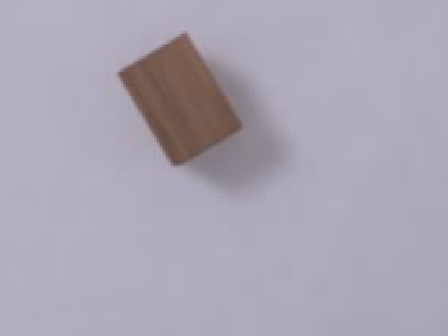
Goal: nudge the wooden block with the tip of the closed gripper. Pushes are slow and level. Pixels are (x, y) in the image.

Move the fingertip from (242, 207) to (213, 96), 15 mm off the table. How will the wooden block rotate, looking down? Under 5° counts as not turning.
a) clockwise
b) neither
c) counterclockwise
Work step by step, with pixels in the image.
In the image, it goes mostly up.
The center of mass is at (182, 103).
The push's line passes right of the center of mass.
Pushing up, right of the center of mass, turns it counterclockwise.
Answer: c
